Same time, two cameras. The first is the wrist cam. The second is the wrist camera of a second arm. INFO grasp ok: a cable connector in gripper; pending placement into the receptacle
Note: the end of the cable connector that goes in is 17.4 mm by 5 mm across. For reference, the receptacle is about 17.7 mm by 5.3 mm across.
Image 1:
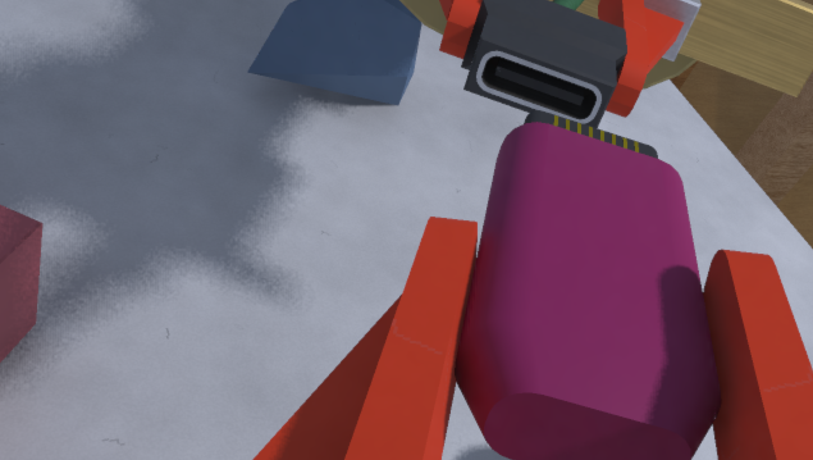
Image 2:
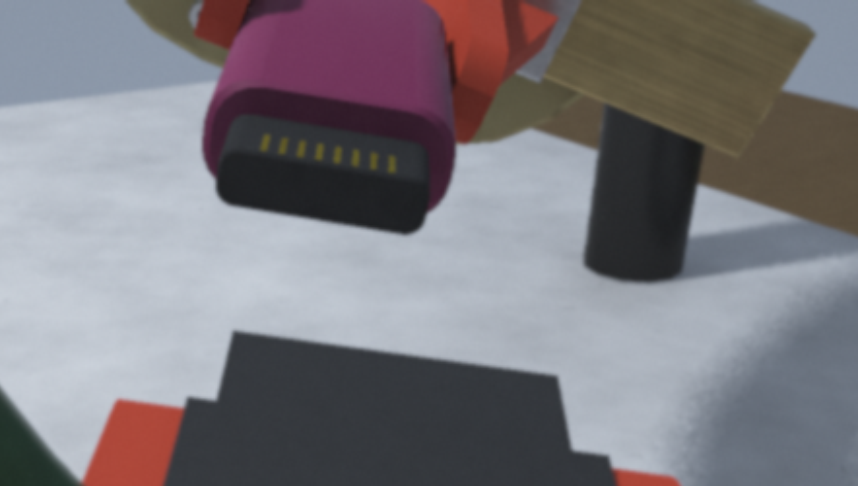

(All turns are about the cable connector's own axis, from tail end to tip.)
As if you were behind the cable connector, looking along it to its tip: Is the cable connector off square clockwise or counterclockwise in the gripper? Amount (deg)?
Clockwise, 12°
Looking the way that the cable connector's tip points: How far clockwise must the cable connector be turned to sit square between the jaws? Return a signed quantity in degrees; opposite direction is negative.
-12
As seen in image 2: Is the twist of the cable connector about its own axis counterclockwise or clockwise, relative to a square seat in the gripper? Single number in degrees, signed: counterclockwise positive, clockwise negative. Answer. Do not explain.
12
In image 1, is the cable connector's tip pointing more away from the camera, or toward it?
Away
